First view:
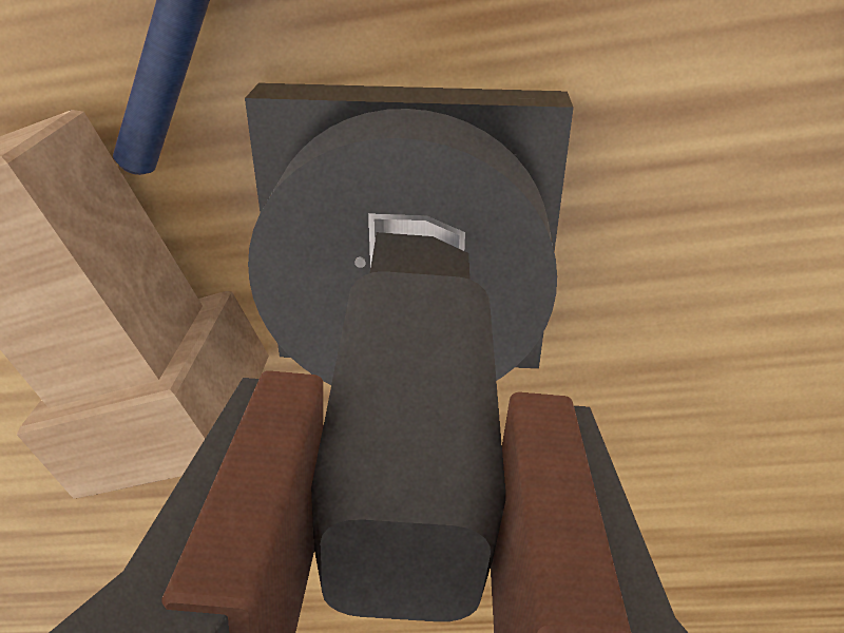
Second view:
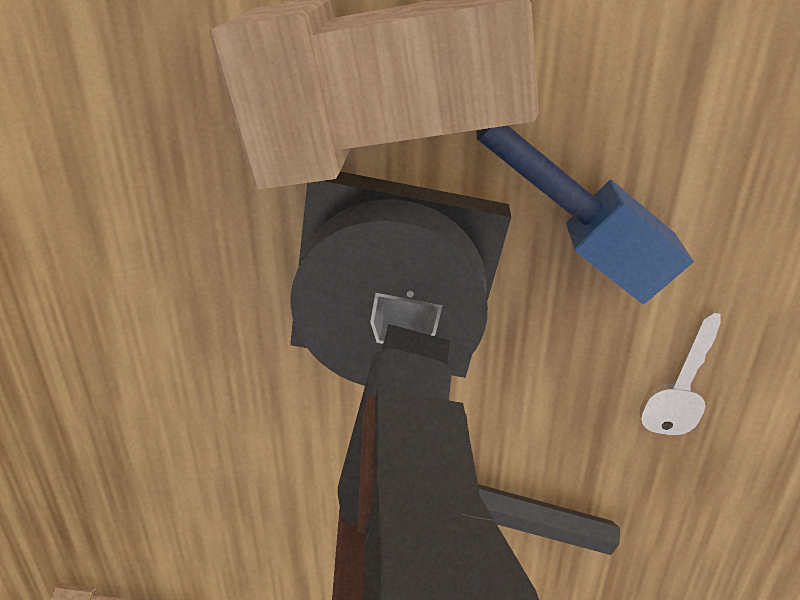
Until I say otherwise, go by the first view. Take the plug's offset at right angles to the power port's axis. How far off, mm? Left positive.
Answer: -1 mm
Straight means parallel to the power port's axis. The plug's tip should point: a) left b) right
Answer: b
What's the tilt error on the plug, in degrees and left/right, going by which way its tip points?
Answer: 2° left
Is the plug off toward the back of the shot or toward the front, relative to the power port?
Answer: Toward the front
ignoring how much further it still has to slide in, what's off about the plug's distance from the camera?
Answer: it's too close
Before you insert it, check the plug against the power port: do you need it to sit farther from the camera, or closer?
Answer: Farther
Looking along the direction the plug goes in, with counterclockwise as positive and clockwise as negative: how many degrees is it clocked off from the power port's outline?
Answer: -3°
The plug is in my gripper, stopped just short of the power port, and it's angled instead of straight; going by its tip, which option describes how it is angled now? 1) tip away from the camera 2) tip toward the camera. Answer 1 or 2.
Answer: 2
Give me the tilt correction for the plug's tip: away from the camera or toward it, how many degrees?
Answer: Away from the camera, 2°
